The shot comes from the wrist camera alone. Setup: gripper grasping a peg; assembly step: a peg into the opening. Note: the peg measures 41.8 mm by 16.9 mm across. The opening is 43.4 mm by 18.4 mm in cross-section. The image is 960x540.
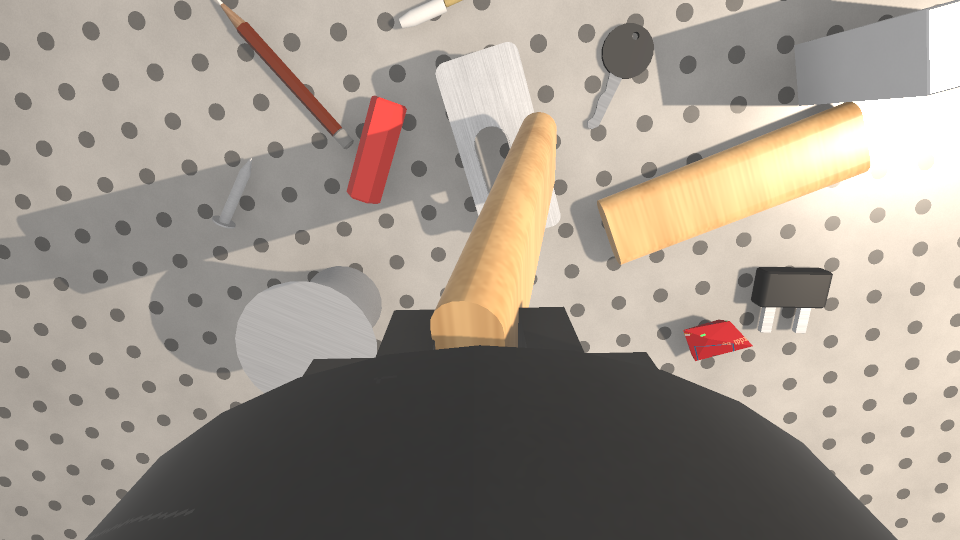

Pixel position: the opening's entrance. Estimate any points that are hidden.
(498, 168)

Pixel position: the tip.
(538, 155)

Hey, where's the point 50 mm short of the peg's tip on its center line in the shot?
(524, 199)

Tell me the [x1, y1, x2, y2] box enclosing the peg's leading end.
[520, 112, 556, 195]

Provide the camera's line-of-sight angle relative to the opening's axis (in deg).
5°

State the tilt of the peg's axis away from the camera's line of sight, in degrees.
21°

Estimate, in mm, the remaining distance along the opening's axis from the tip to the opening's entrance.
Unclear when looking along the axis: roughly 0 to 22 mm. A side view would help.

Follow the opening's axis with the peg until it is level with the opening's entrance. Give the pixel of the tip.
(534, 154)

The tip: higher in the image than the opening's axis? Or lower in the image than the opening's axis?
Higher

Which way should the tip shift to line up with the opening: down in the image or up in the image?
Down

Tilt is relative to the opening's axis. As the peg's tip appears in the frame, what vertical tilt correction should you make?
Tip tilted down

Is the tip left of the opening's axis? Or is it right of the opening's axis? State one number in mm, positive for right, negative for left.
19

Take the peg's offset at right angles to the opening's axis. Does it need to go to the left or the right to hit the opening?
left

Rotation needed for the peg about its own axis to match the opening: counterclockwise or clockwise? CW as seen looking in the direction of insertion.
Counterclockwise

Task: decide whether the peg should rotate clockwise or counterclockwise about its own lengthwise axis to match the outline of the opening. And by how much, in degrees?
Counterclockwise, 16°

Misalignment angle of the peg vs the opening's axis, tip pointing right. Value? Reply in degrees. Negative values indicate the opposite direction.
12

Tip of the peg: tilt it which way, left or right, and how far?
12° to the left
